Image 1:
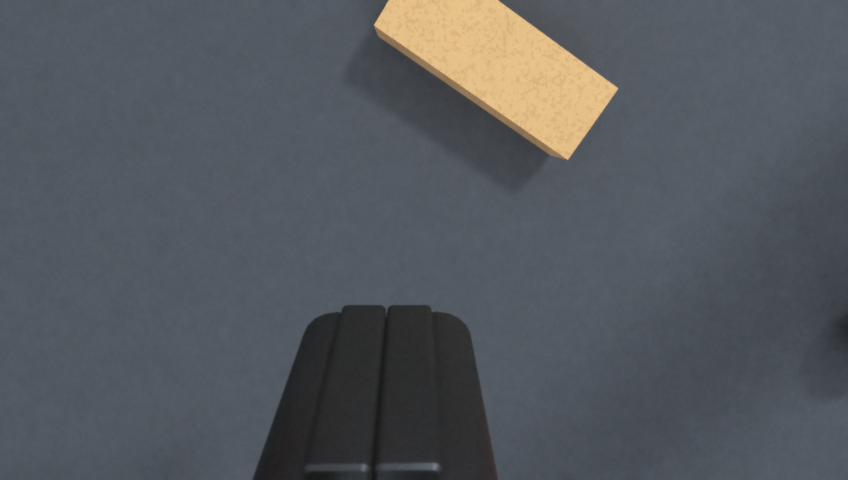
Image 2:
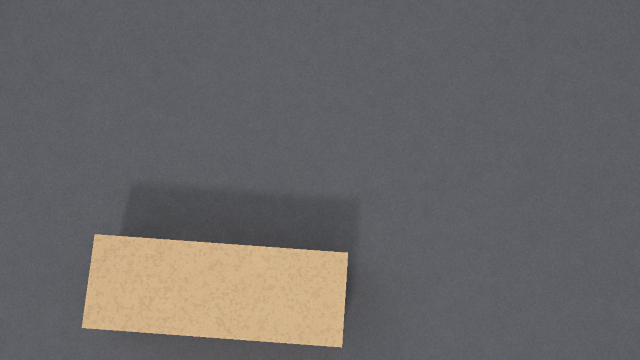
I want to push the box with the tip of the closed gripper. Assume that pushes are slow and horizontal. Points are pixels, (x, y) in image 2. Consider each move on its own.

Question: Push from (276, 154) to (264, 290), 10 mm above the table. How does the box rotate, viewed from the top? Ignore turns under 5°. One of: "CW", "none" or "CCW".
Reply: CW

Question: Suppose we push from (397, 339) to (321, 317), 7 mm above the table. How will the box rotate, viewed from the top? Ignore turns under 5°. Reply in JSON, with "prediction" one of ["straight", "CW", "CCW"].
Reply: {"prediction": "straight"}

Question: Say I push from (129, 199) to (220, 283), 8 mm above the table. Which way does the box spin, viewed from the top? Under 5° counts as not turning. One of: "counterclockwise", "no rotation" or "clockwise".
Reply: counterclockwise

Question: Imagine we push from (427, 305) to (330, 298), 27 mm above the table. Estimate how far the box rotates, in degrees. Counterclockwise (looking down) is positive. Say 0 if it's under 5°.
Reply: 0

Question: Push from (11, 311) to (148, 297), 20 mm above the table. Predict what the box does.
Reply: It slides along with almost no turn.
